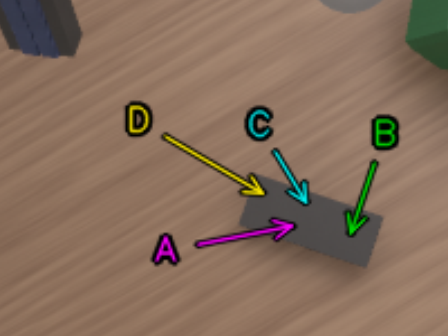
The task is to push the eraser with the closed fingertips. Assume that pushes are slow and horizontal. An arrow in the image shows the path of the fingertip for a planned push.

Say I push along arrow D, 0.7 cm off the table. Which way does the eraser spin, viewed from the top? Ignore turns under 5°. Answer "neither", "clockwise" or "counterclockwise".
neither
